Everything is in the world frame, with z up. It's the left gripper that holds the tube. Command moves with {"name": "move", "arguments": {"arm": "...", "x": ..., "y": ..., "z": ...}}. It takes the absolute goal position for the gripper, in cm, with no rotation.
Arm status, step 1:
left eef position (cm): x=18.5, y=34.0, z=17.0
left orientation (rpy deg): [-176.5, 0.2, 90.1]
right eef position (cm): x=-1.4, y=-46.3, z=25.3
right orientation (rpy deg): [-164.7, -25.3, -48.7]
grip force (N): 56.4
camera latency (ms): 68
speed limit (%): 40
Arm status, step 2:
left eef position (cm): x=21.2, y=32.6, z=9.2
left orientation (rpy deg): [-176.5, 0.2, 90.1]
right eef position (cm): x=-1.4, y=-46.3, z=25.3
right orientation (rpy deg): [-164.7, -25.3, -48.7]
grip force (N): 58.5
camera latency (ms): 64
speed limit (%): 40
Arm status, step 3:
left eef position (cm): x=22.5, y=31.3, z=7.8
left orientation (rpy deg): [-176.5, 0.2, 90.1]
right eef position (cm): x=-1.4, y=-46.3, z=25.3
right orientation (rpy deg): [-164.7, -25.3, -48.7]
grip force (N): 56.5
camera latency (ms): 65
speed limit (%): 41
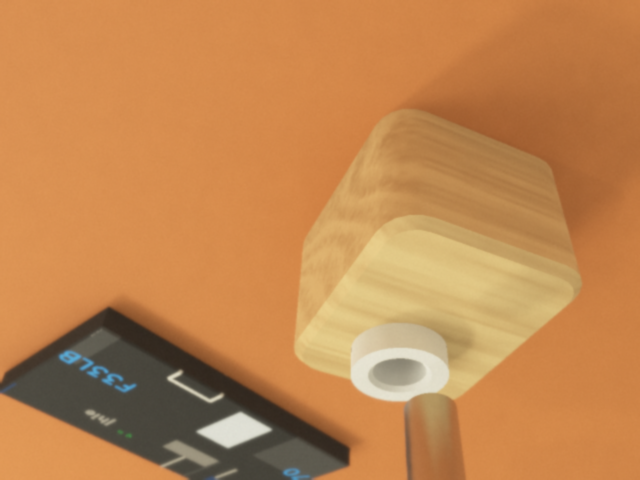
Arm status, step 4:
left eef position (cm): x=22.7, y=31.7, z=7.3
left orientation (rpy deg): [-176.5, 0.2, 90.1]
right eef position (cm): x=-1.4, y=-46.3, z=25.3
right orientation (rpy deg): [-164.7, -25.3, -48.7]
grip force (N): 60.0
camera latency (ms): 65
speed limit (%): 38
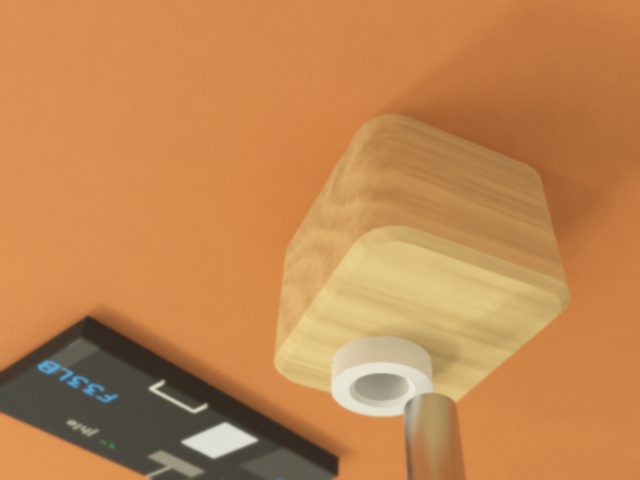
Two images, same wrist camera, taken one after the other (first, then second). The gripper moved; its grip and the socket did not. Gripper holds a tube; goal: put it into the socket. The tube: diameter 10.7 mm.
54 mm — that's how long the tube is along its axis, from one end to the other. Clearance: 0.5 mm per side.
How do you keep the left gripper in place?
{"name": "move", "arguments": {"arm": "left", "x": 22.7, "y": 31.7, "z": 7.3}}

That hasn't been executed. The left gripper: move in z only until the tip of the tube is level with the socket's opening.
{"name": "move", "arguments": {"arm": "left", "x": 22.7, "y": 31.7, "z": 6.8}}
